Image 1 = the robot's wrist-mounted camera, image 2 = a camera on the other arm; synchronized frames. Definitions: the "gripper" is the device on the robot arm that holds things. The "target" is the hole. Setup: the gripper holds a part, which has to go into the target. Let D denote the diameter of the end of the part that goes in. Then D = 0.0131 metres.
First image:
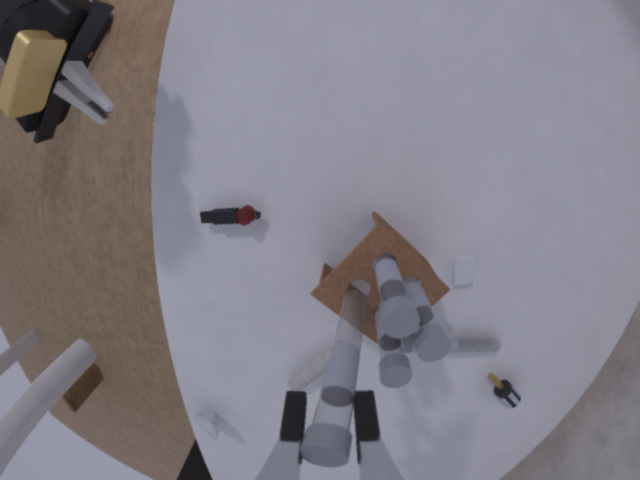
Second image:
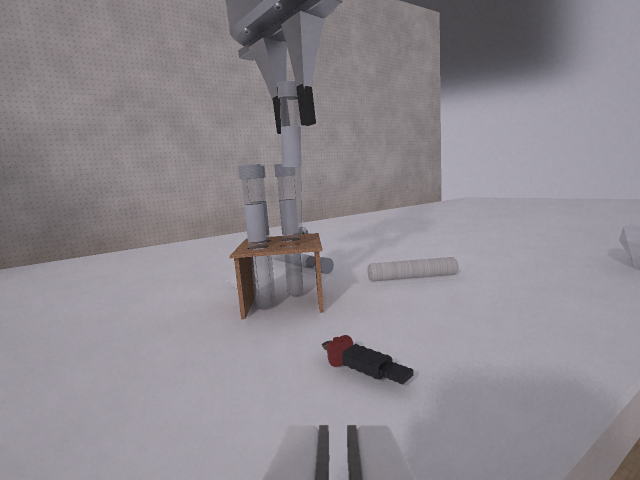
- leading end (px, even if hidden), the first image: (355, 296)
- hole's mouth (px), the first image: (358, 290)
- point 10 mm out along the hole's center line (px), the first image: (359, 298)
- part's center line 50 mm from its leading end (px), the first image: (346, 350)
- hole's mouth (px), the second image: (289, 244)
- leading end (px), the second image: (293, 240)
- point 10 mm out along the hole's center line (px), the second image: (288, 231)
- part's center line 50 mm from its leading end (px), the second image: (291, 169)
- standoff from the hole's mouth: 3.3 mm
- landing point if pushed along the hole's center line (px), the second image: (293, 244)
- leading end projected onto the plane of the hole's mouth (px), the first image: (355, 293)
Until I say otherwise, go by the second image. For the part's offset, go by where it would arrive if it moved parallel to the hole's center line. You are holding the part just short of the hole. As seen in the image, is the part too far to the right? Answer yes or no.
Yes
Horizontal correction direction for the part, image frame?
left
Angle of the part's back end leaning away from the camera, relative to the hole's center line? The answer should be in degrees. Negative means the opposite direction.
-5
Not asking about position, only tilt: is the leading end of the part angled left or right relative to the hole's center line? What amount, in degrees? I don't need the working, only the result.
left, 3 degrees
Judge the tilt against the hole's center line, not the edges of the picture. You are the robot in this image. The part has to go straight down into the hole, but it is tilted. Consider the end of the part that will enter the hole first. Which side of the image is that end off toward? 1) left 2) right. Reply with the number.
1
